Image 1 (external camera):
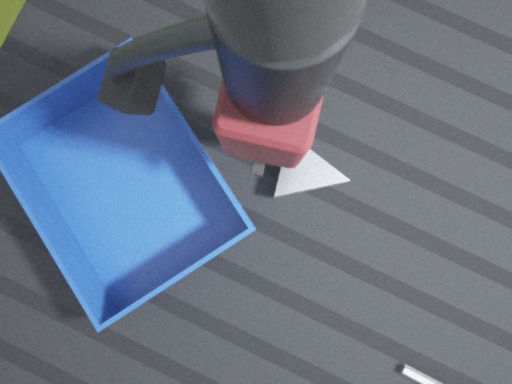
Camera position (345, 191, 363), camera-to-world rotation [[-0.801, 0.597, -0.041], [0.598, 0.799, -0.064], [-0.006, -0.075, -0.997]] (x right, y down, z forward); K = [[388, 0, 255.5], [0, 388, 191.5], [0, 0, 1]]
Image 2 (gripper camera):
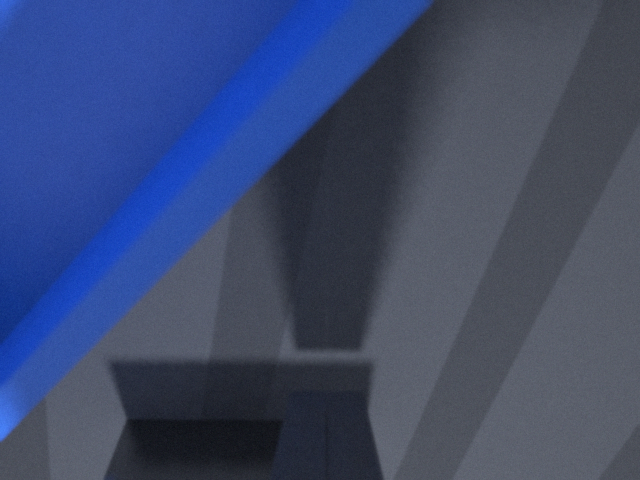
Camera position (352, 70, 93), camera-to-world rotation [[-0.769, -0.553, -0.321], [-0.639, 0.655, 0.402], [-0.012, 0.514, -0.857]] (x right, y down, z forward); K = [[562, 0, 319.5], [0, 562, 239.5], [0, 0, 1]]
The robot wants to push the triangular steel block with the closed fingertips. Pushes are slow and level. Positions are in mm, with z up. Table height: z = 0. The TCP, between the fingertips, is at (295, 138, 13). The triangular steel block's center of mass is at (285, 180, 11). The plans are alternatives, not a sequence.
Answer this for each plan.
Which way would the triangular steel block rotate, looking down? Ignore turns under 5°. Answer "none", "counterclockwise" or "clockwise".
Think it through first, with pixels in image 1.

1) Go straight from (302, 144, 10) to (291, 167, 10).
Center of mass: (303, 171)
Path: (264, 152) to (289, 165)
The line of the push goes through the center of mass.
That leaves almost no lever to turn it.
Answer: none

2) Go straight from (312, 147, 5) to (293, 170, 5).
Center of mass: (303, 171)
Path: (257, 161) to (289, 169)
The line of the push goes through the center of mass.
That leaves almost no lever to turn it.
Answer: none
